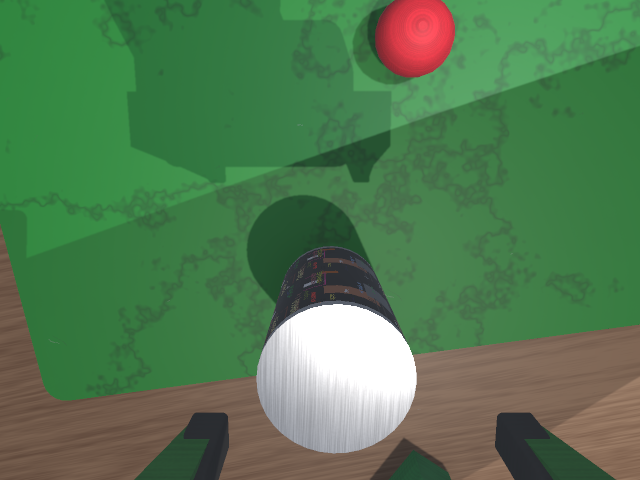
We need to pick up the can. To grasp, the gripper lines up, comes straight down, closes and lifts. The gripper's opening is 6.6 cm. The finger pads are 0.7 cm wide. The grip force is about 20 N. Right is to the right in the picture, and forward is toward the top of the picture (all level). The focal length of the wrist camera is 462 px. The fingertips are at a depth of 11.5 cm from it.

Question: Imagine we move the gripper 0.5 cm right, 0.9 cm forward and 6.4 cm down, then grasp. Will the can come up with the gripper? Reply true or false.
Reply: false

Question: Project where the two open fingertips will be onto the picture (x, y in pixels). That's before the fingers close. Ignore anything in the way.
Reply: [273, 311] and [447, 311]

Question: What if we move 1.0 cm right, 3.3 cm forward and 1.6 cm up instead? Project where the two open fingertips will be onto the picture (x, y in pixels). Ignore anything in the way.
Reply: [258, 325] and [586, 325]
